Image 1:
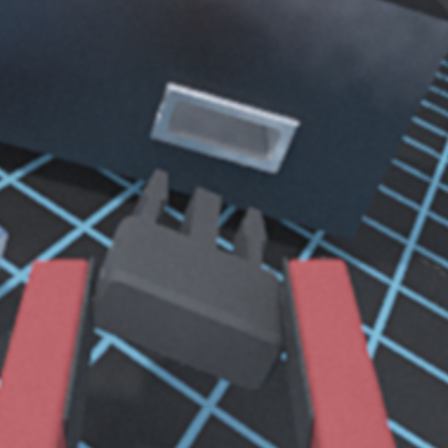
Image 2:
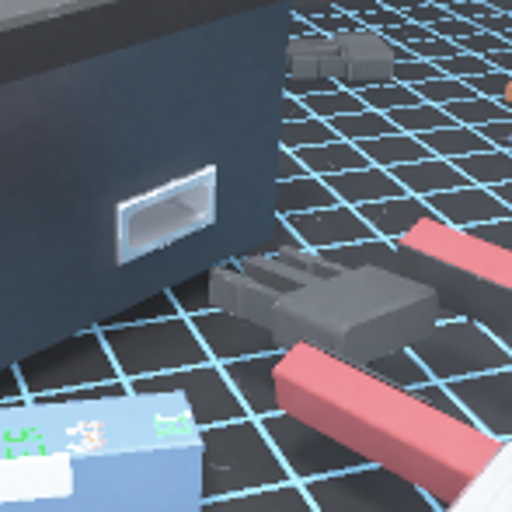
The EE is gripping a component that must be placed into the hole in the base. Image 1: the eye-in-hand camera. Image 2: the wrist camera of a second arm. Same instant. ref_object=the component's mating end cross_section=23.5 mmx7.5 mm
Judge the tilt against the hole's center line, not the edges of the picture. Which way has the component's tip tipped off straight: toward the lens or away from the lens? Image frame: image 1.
Away from the lens, by 7°.

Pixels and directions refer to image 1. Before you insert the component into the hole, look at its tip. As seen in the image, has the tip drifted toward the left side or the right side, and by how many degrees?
The right side, 3 degrees

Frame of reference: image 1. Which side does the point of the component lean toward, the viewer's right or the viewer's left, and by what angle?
The viewer's right, 3°

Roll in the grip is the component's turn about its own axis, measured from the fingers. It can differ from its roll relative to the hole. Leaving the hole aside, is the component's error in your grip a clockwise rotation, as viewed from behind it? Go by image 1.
Yes

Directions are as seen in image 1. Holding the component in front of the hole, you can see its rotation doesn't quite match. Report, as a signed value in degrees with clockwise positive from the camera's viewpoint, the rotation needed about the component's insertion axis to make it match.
-4 degrees

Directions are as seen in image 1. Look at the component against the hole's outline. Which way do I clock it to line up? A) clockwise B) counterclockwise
B

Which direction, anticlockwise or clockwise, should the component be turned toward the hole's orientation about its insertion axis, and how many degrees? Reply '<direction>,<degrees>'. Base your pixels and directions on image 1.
anticlockwise,4

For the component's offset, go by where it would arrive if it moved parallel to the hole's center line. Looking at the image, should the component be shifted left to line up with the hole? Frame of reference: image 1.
No
